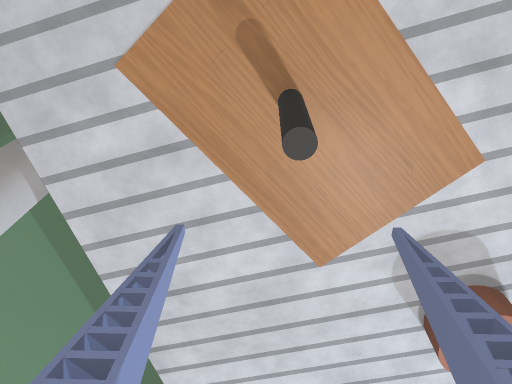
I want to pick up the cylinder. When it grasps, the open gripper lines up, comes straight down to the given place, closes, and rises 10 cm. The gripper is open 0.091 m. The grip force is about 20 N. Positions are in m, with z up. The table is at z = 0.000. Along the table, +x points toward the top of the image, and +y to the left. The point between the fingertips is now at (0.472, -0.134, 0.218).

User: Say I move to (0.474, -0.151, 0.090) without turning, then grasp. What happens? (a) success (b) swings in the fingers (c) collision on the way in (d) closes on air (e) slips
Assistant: a

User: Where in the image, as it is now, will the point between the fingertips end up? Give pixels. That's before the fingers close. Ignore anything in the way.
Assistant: (302, 132)

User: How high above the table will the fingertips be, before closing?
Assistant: 0.090 m

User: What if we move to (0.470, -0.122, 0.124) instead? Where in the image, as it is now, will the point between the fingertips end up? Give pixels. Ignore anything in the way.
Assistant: (263, 153)

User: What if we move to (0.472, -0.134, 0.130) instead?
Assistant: (281, 154)
